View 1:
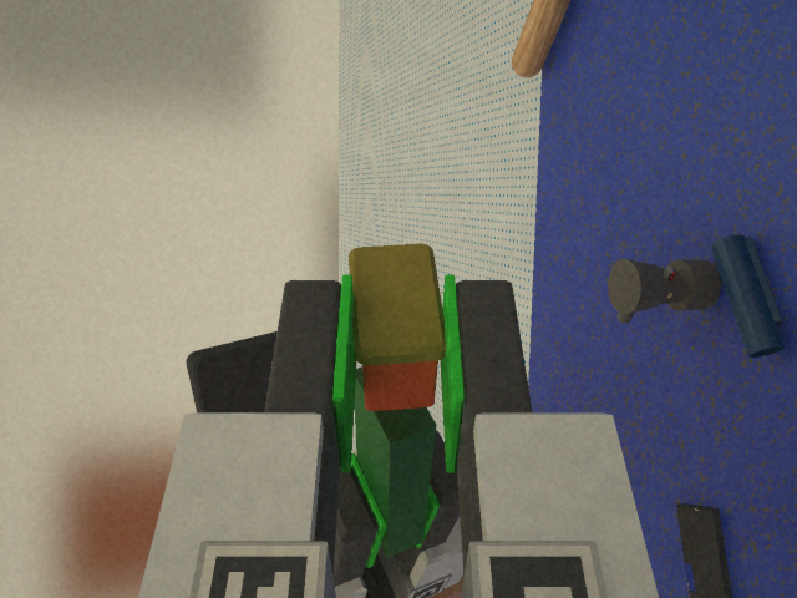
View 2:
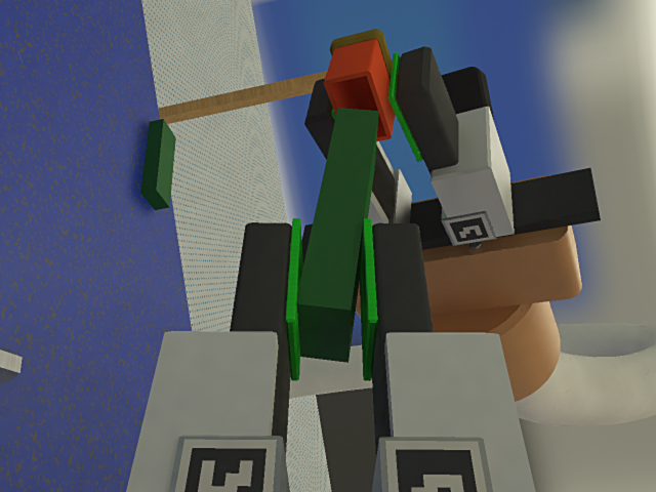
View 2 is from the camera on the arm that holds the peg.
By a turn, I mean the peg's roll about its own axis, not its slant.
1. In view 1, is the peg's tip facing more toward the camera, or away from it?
Toward
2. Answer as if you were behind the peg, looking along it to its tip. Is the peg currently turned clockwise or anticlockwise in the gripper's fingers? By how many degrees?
0 deg
